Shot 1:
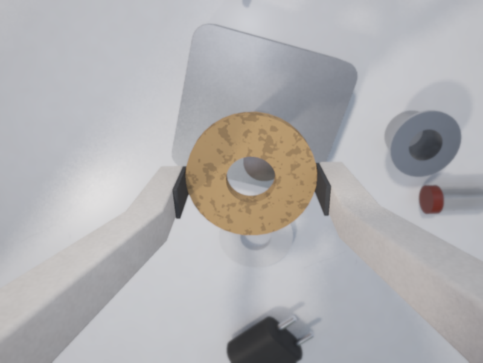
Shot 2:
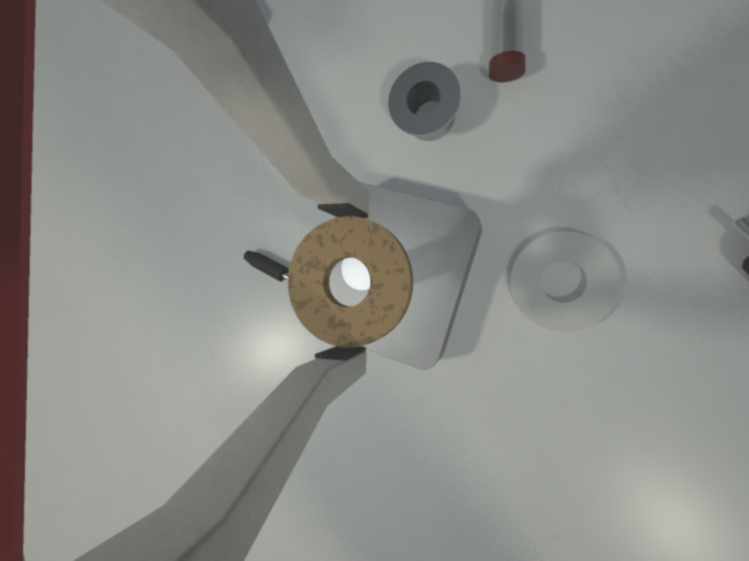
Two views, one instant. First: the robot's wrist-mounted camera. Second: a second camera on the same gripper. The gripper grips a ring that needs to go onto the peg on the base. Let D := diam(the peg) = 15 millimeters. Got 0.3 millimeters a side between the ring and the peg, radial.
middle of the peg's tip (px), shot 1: (264, 161)
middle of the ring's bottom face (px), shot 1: (250, 173)
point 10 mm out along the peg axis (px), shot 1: (266, 173)
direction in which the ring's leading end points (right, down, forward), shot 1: [0.02, -0.42, 0.91]
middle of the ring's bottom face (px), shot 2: (351, 282)
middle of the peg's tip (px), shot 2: (361, 268)
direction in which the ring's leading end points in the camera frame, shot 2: [0.29, 0.00, 0.96]
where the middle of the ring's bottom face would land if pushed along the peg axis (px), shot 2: (362, 282)
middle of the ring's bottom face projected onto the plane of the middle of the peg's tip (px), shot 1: (250, 162)
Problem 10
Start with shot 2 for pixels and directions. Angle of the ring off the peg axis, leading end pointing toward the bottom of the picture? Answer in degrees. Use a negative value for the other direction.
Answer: 0
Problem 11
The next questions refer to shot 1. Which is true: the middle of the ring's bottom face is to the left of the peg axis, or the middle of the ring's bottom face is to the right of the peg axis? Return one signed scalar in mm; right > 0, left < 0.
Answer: -4.9
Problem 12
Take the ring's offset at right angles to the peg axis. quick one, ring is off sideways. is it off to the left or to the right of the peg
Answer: to the left
